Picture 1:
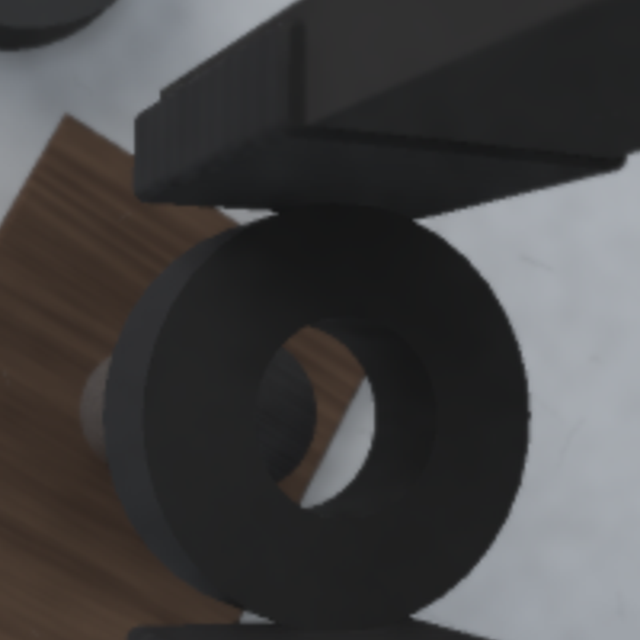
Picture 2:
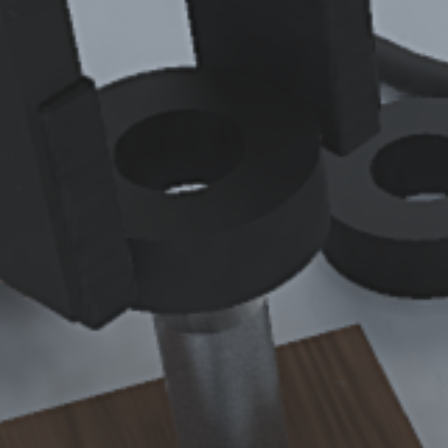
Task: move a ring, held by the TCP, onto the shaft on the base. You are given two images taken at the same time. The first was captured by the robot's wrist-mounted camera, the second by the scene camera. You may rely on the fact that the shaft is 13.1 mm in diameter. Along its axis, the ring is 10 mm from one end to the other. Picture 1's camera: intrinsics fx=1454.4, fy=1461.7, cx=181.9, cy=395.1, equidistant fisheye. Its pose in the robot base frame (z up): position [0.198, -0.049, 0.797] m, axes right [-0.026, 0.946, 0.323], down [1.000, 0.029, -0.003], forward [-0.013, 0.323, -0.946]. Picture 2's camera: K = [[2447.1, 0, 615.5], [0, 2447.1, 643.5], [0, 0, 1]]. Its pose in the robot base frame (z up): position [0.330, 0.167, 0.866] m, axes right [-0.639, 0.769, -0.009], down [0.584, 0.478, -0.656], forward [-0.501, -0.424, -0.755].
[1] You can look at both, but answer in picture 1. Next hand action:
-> It's lined up and straight, so guide it straight on.
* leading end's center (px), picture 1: (291, 417)
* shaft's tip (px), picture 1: (245, 413)
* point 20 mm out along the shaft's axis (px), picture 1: (348, 416)
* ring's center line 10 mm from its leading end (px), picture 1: (346, 417)
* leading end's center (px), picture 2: (193, 225)
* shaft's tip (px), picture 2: (207, 295)
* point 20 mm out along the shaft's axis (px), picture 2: (182, 153)
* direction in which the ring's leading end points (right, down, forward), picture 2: [0.01, 0.66, 0.75]
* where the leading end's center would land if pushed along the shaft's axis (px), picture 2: (205, 296)
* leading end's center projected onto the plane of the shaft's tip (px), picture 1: (243, 415)
